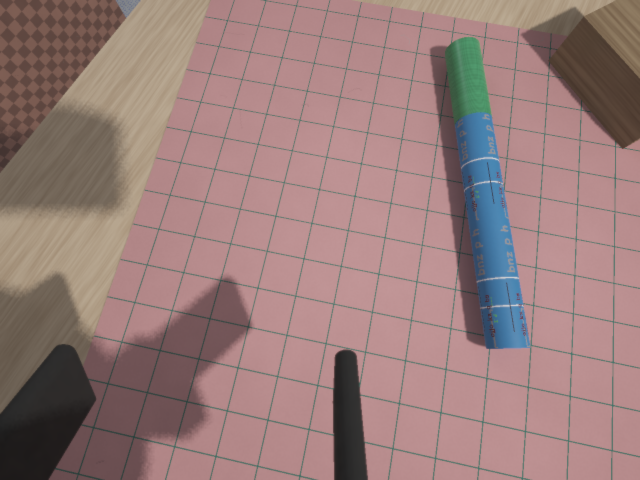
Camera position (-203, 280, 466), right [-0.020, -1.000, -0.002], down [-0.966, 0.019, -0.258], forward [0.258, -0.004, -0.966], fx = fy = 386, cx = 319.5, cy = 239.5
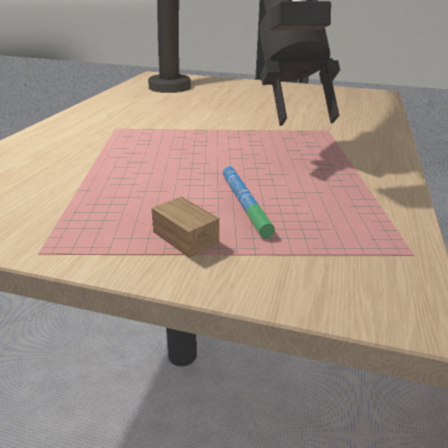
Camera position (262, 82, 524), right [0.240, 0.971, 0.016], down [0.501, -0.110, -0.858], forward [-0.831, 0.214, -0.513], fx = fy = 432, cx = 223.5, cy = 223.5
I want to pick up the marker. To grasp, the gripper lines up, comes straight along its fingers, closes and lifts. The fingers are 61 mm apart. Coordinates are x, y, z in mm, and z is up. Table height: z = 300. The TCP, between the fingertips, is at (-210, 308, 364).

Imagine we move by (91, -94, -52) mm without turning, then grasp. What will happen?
It's held firmly, and lifts cleanly.

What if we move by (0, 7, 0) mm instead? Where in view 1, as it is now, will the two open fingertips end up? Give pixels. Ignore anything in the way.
(58, 374) and (303, 378)

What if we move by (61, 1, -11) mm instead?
(130, 167) and (322, 170)

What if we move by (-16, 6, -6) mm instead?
(70, 440) and (310, 445)
